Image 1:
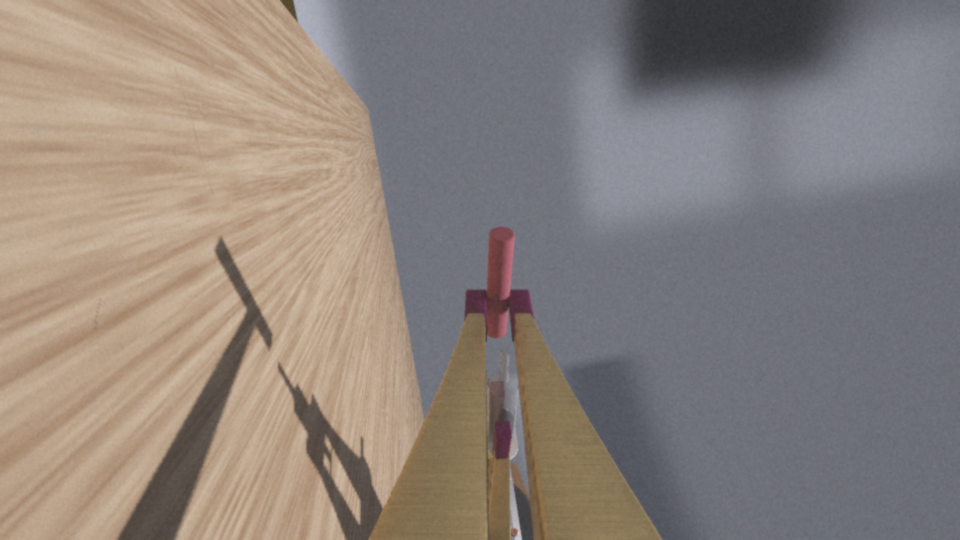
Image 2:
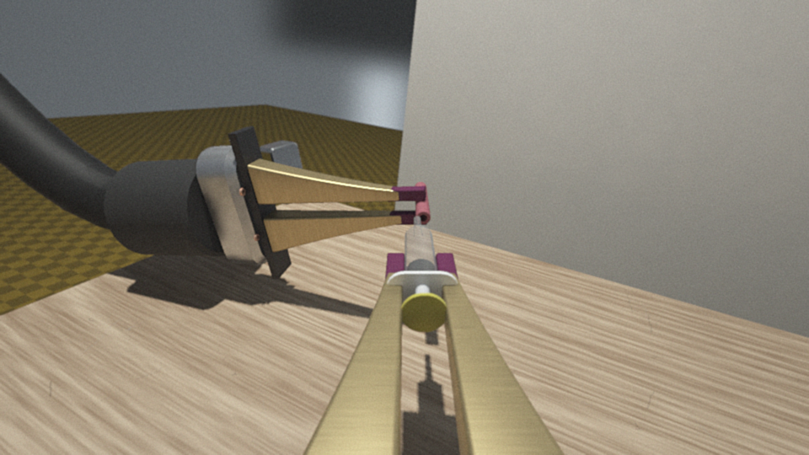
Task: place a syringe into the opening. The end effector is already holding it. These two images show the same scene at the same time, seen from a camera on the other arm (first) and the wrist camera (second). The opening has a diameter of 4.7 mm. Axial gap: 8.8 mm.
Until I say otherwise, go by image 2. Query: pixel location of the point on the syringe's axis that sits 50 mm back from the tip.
x=420, y=265
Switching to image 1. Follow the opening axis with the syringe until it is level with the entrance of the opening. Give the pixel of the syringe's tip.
x=506, y=337
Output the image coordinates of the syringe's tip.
x=504, y=351
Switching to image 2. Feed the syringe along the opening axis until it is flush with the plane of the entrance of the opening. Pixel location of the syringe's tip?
x=416, y=212
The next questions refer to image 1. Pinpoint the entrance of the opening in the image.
x=495, y=330
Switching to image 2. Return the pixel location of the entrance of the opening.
x=423, y=218
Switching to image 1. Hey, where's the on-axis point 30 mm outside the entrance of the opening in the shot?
x=492, y=374
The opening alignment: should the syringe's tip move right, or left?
left
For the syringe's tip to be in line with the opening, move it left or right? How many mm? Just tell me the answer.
left, 4.6 mm
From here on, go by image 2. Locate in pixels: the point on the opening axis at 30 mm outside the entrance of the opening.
x=425, y=243
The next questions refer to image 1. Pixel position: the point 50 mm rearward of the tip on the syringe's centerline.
x=501, y=414
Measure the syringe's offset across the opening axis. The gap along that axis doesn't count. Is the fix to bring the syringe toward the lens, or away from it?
Away from the lens, 3.2 mm.
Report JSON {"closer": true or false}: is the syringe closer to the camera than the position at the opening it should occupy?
{"closer": true}
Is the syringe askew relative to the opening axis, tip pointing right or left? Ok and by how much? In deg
left, 1°
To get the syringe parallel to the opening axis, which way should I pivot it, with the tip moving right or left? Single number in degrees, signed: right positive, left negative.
1
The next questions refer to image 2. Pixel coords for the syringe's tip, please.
x=417, y=218
